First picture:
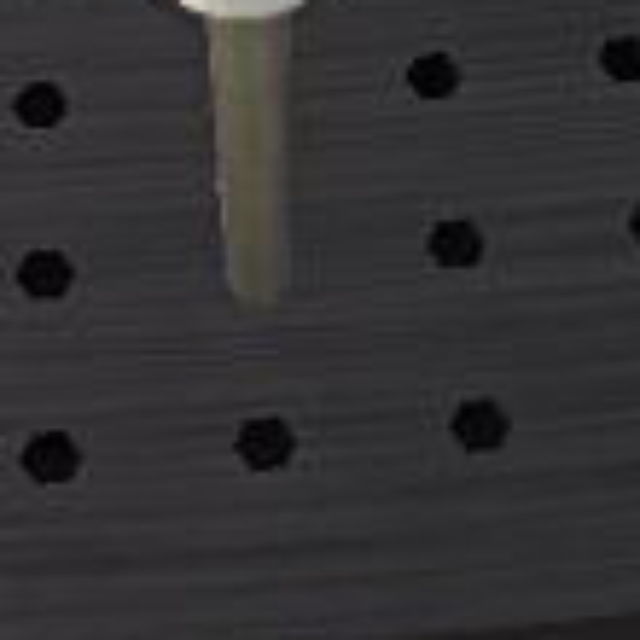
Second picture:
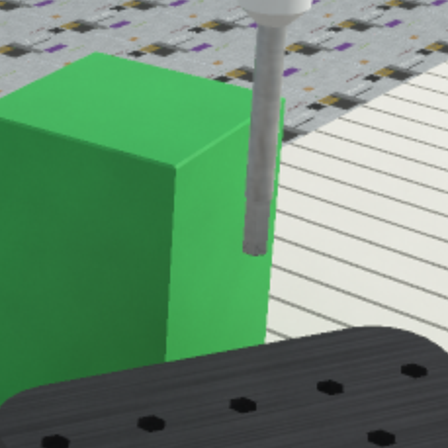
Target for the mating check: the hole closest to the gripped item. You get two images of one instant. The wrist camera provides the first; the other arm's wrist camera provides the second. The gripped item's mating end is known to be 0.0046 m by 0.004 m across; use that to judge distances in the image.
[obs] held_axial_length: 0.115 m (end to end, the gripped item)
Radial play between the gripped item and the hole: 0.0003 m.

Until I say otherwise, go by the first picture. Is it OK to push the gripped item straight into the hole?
Yes. It's lined up and straight, so push it straight in.
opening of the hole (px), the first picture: (266,443)
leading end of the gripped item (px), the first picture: (259,281)
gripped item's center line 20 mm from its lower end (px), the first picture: (252,138)
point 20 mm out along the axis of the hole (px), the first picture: (261,338)
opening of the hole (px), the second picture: (242,405)
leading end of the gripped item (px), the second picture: (254,251)
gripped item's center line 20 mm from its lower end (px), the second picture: (263,138)
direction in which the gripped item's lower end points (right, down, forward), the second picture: [-0.03, 0.92, 0.38]
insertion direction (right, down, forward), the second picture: [-0.03, 0.92, 0.39]
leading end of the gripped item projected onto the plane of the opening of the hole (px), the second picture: (242,404)
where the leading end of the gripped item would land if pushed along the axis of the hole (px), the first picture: (266,445)
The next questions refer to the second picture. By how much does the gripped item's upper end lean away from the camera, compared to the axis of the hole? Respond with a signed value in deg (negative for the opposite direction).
0
